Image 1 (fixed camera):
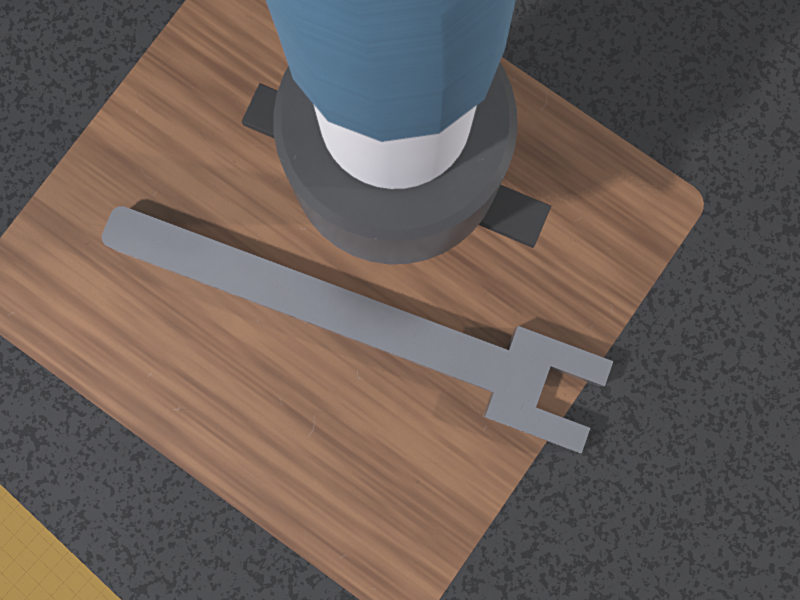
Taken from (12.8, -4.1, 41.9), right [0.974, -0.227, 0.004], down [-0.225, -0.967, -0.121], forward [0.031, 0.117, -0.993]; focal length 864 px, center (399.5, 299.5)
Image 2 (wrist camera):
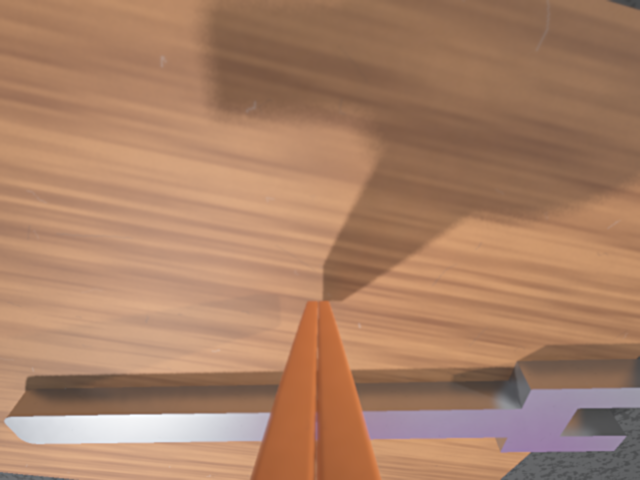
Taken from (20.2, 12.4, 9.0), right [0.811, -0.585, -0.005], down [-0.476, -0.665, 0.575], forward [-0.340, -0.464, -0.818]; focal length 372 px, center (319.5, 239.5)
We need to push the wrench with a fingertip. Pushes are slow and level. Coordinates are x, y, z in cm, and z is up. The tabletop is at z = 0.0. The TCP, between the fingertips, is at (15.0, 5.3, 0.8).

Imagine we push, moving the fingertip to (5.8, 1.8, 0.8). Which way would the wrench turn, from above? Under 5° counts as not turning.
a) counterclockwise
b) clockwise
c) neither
a
